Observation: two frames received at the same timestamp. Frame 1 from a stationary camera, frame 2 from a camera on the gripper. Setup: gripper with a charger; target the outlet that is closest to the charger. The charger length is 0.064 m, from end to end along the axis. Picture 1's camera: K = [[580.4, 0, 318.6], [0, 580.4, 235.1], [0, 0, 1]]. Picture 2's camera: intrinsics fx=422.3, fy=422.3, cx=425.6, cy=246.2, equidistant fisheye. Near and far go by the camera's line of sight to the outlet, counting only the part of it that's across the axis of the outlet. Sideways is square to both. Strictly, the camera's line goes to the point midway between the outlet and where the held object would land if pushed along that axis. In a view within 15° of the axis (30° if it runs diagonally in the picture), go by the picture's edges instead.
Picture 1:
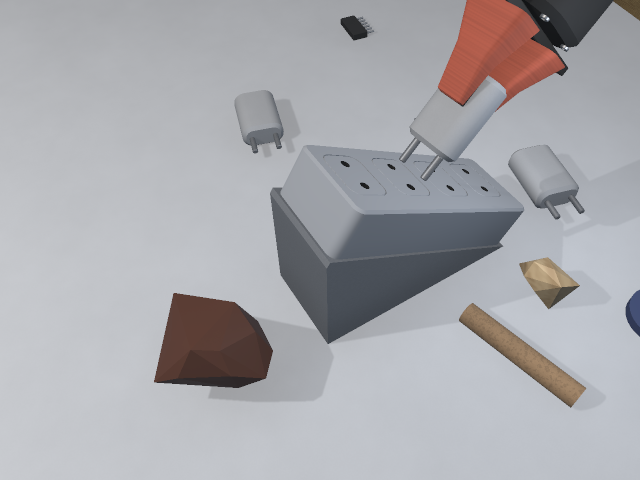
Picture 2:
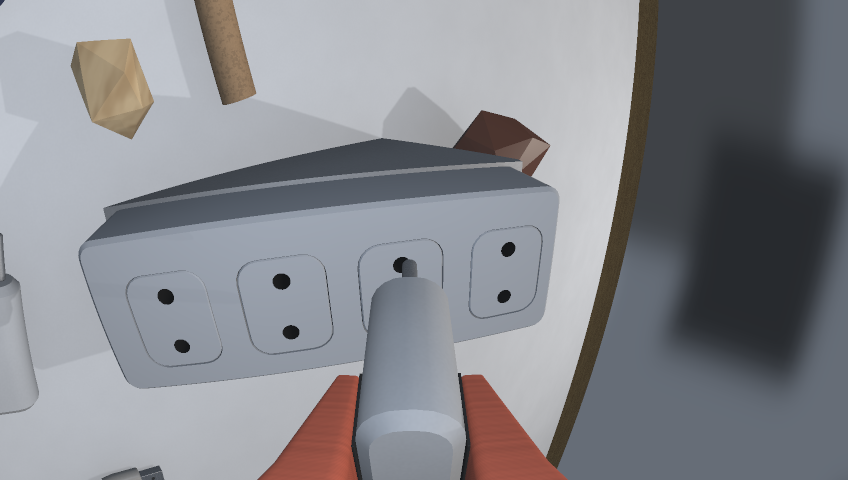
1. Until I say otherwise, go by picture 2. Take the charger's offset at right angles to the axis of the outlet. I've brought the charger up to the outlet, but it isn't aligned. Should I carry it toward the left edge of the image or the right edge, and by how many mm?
The left edge, 1.9 mm

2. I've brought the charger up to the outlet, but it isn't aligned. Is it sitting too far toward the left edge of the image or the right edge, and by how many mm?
The right edge, 1.9 mm

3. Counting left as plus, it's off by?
-1.9 mm

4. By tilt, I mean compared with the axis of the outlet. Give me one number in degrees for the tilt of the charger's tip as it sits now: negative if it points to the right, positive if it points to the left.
-16°

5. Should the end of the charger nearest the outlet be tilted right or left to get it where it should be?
left

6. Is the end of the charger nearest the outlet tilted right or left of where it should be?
right

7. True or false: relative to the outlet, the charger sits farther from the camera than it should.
False

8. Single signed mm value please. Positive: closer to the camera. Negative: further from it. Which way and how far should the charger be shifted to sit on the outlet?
-3.7

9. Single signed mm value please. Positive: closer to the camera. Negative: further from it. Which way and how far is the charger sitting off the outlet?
3.7
